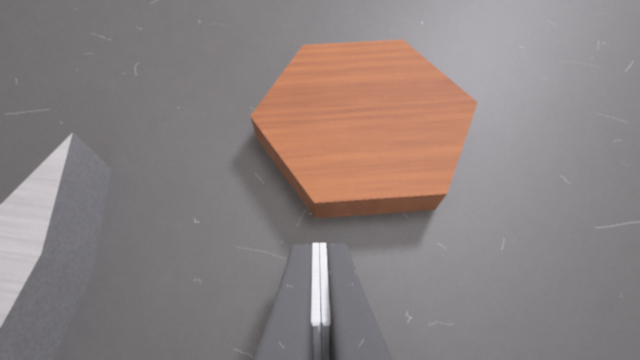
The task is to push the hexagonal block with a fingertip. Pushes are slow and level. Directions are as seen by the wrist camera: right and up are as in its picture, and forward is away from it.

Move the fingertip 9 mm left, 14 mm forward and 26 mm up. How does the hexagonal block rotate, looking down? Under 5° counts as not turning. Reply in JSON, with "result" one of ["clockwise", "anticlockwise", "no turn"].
{"result": "clockwise"}
